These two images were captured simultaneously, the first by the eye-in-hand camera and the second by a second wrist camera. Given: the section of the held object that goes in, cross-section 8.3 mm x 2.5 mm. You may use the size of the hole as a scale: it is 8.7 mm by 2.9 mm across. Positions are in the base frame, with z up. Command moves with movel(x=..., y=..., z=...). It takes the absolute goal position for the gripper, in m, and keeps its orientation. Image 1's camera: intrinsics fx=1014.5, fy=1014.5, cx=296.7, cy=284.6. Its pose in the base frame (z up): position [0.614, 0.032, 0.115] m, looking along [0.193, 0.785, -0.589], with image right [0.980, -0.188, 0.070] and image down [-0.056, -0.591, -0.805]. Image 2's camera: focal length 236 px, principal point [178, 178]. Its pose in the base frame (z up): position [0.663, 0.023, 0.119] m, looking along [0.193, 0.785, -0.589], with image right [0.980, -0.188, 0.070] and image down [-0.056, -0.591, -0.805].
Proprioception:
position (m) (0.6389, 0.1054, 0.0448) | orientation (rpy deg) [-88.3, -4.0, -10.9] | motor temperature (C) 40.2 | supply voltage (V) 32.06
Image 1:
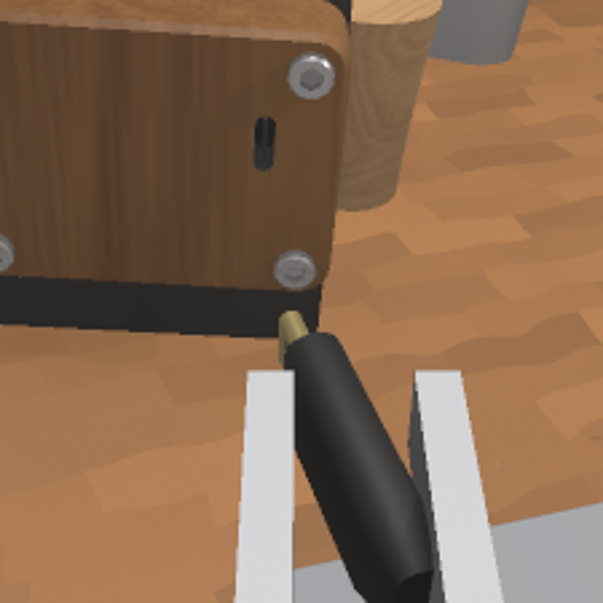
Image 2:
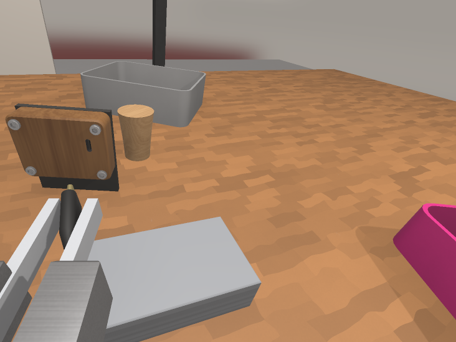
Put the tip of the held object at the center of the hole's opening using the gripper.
movel(x=0.6426, y=0.1454, z=0.0471)
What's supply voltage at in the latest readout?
32.06 V
